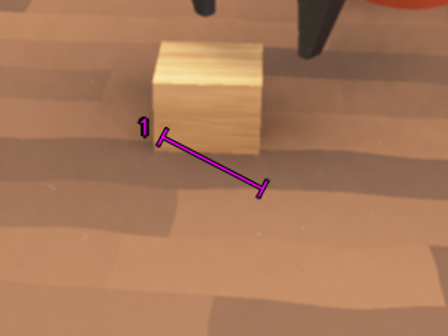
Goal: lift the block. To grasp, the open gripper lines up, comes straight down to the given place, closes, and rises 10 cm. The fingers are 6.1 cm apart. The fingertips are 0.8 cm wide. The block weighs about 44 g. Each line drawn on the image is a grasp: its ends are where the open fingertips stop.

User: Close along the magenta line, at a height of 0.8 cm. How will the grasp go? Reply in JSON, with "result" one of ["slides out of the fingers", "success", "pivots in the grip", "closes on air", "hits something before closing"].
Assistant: {"result": "hits something before closing"}
